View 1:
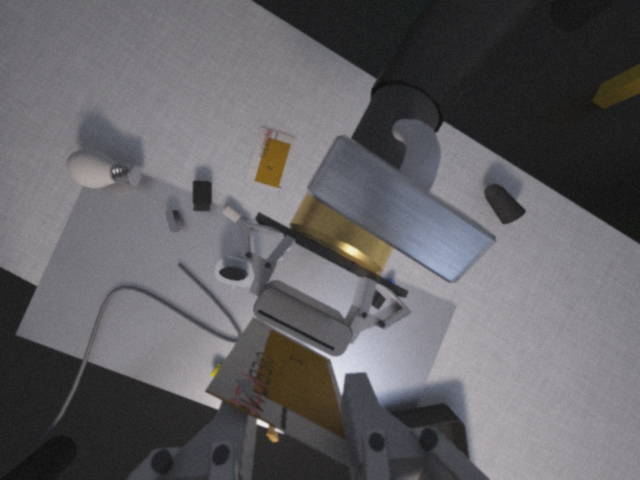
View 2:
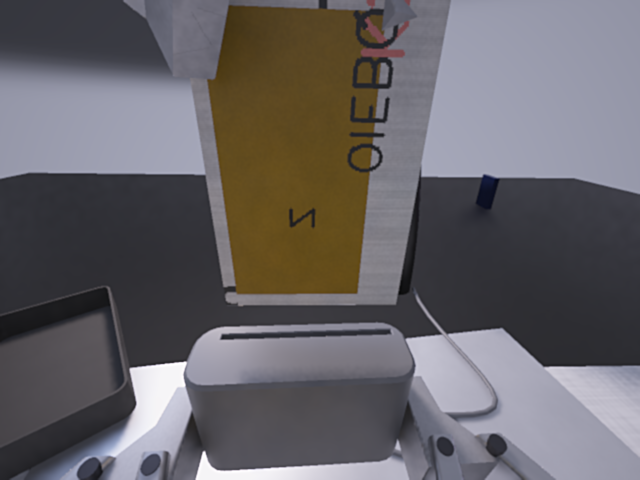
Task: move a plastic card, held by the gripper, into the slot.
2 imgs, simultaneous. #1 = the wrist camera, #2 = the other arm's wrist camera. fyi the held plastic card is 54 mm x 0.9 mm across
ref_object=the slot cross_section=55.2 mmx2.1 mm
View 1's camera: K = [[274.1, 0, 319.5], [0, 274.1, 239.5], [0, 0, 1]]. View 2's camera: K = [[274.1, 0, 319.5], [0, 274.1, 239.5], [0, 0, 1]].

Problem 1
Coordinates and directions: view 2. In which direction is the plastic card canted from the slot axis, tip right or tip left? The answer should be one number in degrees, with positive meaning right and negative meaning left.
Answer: 0

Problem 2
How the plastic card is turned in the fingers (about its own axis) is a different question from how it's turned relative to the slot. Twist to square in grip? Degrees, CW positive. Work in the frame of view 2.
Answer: -31°

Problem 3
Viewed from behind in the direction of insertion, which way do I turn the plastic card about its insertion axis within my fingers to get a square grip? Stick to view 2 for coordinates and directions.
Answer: Anticlockwise

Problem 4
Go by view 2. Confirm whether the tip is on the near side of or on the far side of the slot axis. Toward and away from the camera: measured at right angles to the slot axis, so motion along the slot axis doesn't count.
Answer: Far side

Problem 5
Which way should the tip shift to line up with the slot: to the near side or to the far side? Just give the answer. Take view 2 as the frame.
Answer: Near side

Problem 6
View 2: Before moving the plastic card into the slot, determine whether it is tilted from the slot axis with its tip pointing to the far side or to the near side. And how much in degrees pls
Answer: 0°

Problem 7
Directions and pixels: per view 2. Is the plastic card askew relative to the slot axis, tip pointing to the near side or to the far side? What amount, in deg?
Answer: 0°

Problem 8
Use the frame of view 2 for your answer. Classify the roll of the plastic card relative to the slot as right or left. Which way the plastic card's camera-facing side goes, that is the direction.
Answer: Left

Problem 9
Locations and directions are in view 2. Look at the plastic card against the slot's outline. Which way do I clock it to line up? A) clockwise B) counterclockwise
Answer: B

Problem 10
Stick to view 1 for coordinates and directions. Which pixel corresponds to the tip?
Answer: (291, 338)

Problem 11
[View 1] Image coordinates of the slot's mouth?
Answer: (296, 329)

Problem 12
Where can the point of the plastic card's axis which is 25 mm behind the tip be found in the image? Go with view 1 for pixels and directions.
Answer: (290, 354)

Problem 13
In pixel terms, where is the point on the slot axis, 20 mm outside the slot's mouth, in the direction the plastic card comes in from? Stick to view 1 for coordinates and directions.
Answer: (296, 340)

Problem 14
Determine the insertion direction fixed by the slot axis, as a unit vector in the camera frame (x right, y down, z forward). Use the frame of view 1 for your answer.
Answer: [-0.08, 0.03, 1.00]

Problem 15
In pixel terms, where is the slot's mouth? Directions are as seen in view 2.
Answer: (308, 334)

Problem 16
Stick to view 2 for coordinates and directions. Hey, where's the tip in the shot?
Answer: (312, 304)

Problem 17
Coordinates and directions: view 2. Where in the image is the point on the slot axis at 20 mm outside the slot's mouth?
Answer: (308, 283)

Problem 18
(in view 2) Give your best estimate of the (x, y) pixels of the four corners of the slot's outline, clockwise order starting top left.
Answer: (223, 334), (389, 329), (391, 333), (221, 339)

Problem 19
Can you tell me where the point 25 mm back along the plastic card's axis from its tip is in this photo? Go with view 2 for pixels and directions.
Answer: (313, 233)

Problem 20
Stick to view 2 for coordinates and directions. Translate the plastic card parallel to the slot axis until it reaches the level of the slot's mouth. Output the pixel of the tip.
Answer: (311, 326)

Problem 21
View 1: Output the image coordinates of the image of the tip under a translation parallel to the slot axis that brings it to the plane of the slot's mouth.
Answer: (292, 333)
